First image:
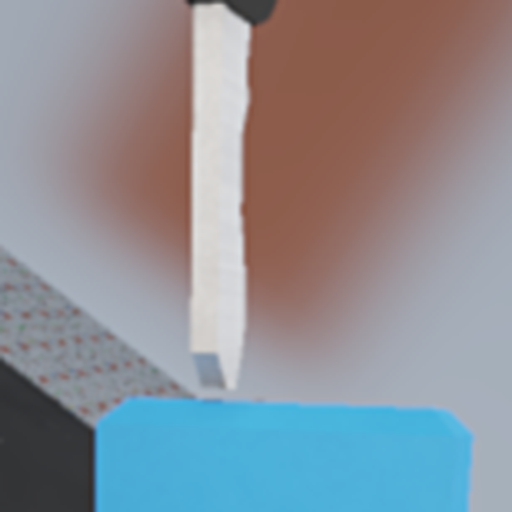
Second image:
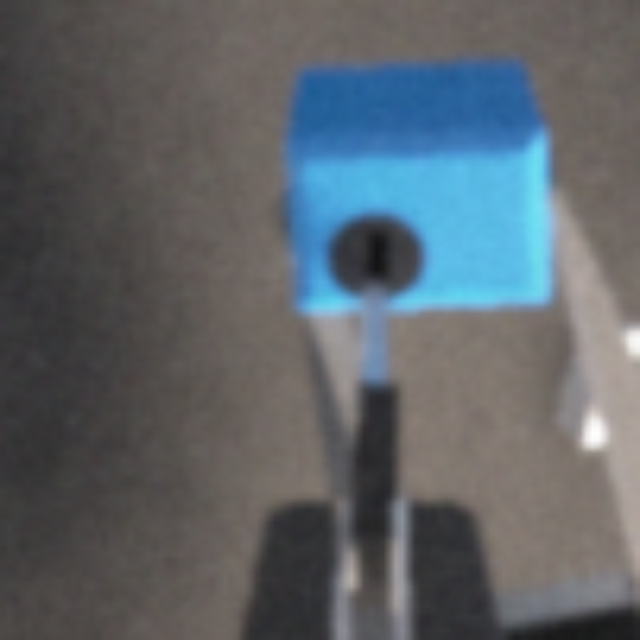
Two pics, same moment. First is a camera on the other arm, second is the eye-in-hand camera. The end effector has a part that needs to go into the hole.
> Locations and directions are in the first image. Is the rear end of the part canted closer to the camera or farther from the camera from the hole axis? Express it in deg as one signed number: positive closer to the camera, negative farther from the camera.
2.0
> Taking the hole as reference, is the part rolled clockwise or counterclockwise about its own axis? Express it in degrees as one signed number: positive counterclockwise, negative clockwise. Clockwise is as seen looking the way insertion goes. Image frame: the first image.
-7.7
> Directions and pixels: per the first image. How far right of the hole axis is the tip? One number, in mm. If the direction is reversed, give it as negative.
-1
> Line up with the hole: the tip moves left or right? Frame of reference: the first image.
right
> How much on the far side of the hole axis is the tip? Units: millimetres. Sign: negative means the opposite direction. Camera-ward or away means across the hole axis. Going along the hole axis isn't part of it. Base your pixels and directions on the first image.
-3
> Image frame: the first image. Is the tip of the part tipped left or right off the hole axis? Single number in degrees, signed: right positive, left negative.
0.5
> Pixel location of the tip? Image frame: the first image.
[218, 387]
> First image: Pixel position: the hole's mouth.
[233, 401]
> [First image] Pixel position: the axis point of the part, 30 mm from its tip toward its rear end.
[224, 18]
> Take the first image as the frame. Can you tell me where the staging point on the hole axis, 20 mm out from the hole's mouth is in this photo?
[239, 170]
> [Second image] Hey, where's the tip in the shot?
[373, 288]
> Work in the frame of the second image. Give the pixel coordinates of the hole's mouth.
[376, 258]
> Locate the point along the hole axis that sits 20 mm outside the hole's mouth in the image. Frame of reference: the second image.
[375, 338]
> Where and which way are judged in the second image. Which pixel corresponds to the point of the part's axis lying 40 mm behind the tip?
[372, 496]
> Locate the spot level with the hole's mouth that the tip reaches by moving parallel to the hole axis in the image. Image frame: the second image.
[373, 284]
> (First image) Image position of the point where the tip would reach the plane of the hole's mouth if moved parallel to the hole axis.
[218, 400]
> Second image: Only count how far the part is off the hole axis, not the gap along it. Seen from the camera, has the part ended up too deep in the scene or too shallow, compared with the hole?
Too deep
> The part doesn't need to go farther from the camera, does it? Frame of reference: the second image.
No, it doesn't.
